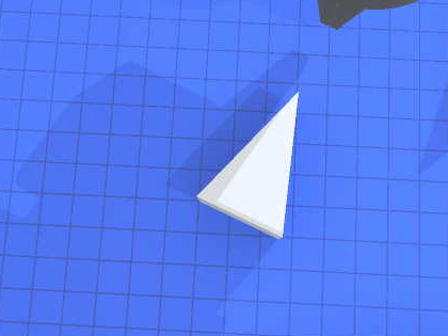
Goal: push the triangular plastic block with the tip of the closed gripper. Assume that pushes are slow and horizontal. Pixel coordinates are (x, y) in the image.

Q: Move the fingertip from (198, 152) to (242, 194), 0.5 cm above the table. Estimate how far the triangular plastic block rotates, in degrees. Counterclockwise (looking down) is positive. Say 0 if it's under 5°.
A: 29
